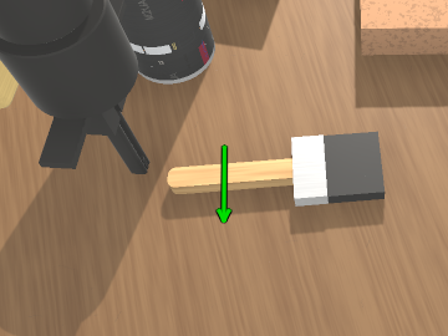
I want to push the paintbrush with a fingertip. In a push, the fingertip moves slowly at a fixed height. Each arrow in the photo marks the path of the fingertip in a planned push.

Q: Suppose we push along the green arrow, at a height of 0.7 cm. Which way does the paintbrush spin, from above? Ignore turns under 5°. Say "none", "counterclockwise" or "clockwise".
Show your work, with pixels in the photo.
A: The push goes from [224, 146] to [223, 220].
In the photo, it goes mostly down.
The center of mass is at [300, 171].
The push's line passes left of the center of mass.
Pushing down, left of the center of mass, turns it counterclockwise.
Answer: counterclockwise
